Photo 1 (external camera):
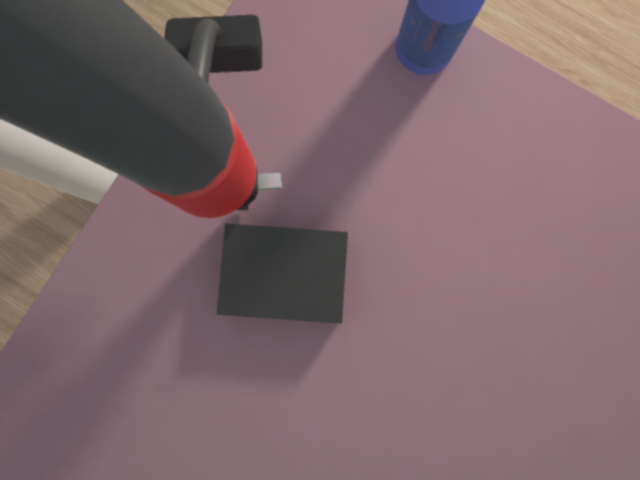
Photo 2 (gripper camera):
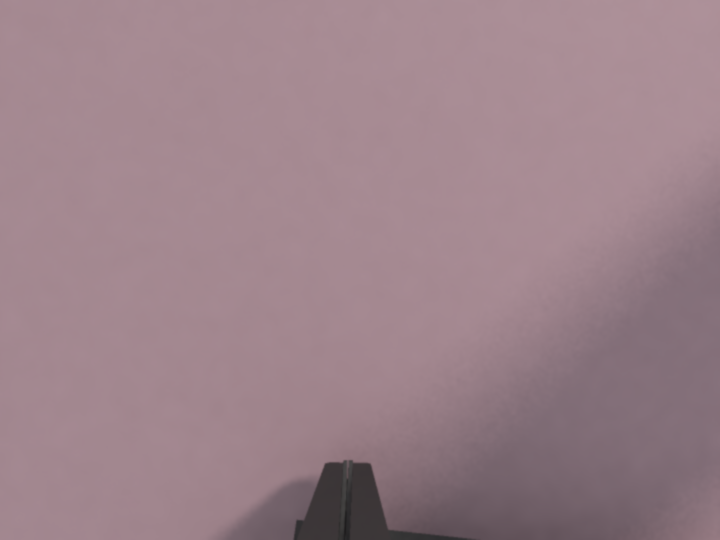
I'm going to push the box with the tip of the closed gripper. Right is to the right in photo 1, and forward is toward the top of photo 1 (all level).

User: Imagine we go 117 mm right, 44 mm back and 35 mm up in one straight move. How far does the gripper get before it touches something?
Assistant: About 52 mm
